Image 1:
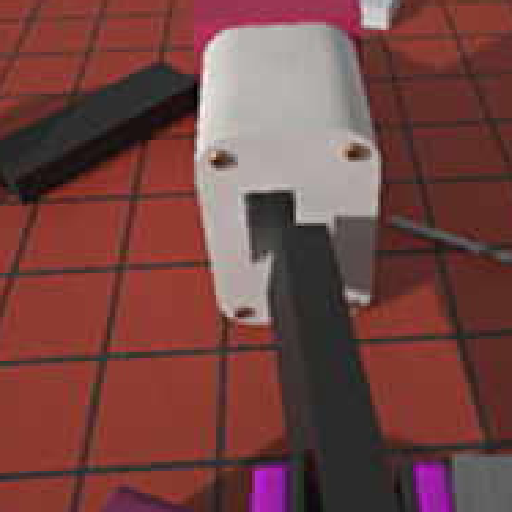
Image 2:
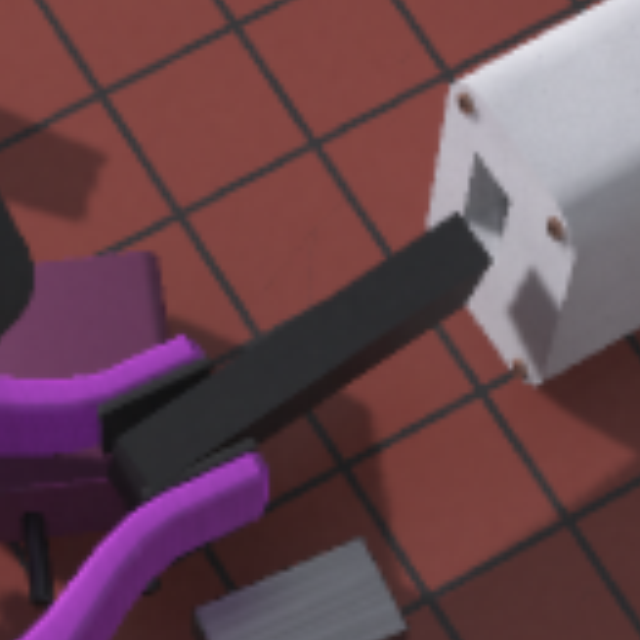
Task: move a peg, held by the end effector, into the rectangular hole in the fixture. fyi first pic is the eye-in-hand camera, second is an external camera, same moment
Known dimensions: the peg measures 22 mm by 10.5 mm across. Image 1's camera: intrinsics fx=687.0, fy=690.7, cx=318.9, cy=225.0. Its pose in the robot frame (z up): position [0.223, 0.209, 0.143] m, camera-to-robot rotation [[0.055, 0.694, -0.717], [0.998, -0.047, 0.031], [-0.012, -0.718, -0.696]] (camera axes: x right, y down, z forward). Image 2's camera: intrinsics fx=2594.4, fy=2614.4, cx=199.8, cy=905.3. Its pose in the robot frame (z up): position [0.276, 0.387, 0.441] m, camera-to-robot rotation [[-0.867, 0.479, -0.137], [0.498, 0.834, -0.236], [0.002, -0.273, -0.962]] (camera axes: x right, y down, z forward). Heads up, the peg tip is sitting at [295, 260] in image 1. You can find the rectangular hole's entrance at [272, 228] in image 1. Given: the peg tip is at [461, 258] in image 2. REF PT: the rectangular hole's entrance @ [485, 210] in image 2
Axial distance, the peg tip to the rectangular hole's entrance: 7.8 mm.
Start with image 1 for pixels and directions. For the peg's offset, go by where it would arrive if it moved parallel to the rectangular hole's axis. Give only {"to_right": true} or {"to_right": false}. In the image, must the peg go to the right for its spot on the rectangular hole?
{"to_right": false}
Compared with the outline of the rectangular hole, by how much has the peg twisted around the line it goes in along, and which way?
Clockwise, 11°.
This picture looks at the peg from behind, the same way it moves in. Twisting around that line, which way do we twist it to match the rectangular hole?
Counterclockwise.
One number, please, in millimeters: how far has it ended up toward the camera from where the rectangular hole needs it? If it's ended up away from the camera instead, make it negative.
-2 mm
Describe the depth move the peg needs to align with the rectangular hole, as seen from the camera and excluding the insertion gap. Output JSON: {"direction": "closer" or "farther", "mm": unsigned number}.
{"direction": "closer", "mm": 2}
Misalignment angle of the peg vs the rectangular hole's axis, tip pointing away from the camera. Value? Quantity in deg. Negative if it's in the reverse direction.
0
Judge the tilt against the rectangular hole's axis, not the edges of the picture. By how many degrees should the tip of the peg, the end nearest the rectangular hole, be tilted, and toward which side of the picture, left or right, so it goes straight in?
5° to the right
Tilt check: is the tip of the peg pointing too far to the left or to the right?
left
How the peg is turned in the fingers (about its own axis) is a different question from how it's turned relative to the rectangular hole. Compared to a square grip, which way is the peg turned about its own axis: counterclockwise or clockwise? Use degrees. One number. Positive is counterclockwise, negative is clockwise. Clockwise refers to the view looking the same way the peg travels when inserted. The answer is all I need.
-11
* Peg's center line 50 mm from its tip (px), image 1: [337, 476]
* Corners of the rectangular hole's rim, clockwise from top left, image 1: [242, 192], [295, 189], [298, 261], [251, 264]
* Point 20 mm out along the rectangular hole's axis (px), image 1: [275, 297]
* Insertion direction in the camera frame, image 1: [-0.08, -0.69, 0.72]
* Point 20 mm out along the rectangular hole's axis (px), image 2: [389, 263]
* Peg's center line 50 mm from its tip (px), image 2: [233, 412]
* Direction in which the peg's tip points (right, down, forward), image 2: [0.81, -0.57, 0.16]
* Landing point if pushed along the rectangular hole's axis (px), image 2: [499, 238]
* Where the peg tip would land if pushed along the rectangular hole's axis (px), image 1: [293, 235]
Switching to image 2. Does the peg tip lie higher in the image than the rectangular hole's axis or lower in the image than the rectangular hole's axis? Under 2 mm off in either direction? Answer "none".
Lower
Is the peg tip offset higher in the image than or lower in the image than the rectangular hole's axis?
Lower
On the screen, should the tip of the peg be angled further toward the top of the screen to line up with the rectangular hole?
No
